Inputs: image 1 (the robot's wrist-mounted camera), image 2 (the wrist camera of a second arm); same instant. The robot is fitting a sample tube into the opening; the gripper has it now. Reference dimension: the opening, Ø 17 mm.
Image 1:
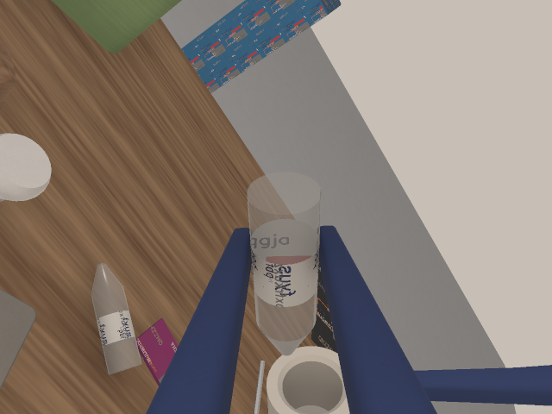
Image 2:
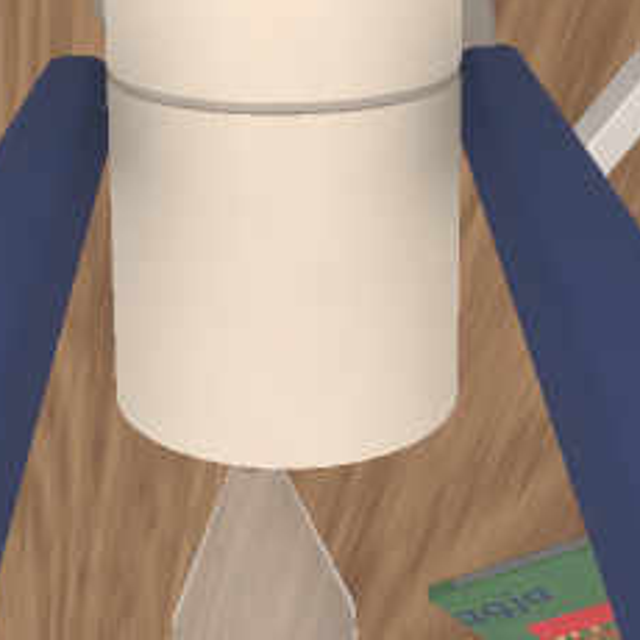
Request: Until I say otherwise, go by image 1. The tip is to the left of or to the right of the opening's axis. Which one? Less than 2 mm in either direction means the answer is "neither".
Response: left
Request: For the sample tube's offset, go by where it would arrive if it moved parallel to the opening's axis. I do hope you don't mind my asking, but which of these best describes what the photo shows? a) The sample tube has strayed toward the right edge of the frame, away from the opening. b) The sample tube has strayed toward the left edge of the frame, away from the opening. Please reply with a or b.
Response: b
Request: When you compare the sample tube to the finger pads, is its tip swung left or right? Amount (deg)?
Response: 0 deg
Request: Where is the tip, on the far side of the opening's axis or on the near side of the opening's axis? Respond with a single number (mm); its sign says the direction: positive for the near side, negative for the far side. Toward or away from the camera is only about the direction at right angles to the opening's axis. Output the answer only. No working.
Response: -3
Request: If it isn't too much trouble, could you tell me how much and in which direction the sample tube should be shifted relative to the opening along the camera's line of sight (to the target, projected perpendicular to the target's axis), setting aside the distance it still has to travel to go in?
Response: 3 mm toward the camera
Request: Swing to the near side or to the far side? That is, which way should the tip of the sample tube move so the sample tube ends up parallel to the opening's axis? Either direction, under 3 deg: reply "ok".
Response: ok
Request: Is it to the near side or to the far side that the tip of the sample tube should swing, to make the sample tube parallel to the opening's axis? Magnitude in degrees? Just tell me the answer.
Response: near side, 2 deg
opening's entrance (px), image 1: (312, 383)
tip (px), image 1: (286, 349)
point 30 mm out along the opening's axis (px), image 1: (314, 308)
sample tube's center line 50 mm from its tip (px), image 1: (284, 202)
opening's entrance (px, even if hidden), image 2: (286, 384)
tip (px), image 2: (255, 461)
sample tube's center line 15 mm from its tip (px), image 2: (265, 628)
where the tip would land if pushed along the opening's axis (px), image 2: (254, 344)
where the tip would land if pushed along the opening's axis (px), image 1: (287, 373)
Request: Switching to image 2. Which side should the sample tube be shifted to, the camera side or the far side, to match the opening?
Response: The camera side, 7 mm.
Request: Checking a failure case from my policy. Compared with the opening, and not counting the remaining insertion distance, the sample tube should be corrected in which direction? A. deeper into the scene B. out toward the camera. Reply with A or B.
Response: B
